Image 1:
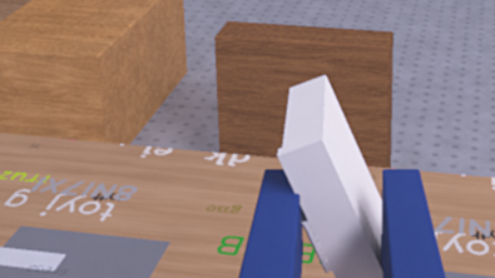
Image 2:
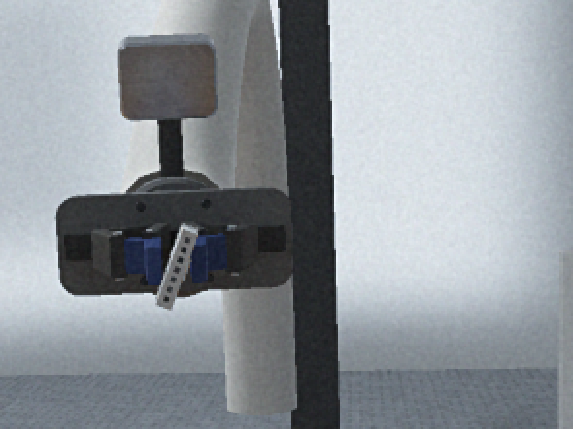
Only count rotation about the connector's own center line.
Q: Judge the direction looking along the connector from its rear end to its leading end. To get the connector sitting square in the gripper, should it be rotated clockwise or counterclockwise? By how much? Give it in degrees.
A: Clockwise, 22°
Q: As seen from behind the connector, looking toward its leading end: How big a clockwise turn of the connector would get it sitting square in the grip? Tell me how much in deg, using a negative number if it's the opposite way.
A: +22
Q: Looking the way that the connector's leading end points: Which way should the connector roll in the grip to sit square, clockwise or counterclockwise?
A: Clockwise
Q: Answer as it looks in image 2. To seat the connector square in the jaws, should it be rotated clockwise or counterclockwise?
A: Counterclockwise
